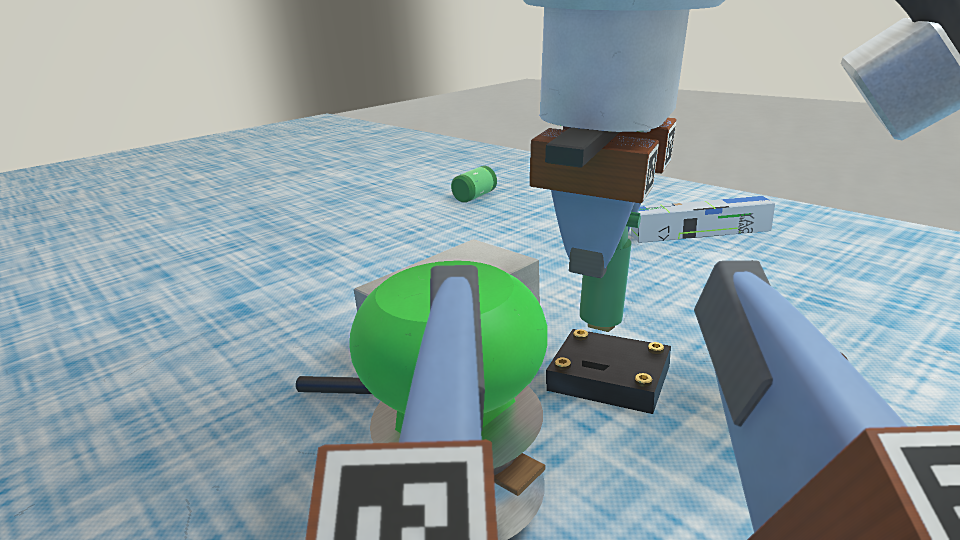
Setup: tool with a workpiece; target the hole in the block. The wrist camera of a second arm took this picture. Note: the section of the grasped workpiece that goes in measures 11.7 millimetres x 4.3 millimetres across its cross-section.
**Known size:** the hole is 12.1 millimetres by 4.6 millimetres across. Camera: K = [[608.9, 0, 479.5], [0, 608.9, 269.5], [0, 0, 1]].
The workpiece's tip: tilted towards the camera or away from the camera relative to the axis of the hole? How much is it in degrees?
away, 2°
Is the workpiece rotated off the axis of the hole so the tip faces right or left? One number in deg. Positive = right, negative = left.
-4
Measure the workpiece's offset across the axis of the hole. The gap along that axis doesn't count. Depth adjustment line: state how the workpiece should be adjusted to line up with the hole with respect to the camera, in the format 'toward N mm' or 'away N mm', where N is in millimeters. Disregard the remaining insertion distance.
toward 4.8 mm
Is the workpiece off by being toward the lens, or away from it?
Away from the lens, 4.8 mm.
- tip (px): (599, 327)
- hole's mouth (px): (594, 365)
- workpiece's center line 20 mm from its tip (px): (603, 285)
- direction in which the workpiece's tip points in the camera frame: [0.00, 0.89, 0.46]
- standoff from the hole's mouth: 15.8 mm
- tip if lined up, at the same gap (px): (595, 333)
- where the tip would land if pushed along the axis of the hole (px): (598, 359)
